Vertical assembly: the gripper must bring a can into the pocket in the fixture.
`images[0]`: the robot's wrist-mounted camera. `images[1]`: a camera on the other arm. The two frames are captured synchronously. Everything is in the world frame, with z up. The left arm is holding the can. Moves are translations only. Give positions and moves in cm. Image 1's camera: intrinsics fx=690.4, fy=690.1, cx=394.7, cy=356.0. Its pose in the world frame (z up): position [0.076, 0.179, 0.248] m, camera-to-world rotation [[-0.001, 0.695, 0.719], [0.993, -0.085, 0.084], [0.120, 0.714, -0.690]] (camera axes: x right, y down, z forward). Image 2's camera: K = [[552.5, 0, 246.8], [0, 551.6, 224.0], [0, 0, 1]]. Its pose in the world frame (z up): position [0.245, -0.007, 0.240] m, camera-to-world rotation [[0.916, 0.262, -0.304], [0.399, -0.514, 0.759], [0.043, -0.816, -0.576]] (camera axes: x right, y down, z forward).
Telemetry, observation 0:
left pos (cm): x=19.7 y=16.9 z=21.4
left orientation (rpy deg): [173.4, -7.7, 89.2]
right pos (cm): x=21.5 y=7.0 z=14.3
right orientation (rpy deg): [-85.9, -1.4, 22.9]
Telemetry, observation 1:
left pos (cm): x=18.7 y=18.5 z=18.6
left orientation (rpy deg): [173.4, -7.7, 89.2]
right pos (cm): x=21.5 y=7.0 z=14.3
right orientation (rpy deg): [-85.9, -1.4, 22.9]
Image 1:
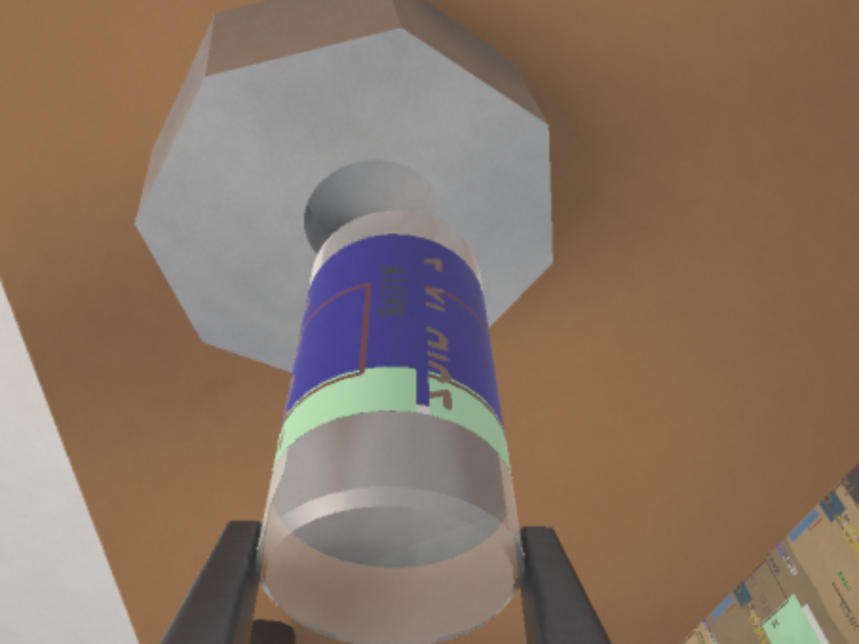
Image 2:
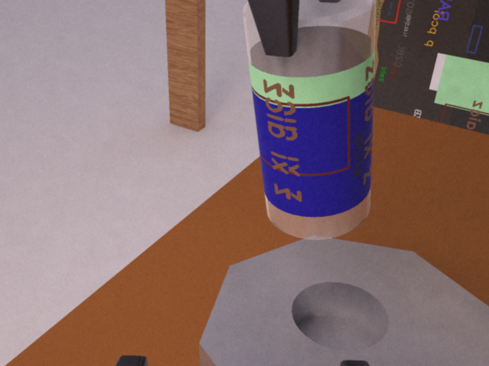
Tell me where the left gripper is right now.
x=18.7 y=18.5 z=18.6
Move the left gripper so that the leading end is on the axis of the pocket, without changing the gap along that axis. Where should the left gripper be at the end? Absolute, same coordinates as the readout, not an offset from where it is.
x=20.6 y=18.4 z=18.6
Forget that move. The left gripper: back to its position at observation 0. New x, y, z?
x=19.7 y=16.9 z=21.4
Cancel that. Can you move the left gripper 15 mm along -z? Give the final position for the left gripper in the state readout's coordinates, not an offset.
x=18.7 y=18.5 z=17.1
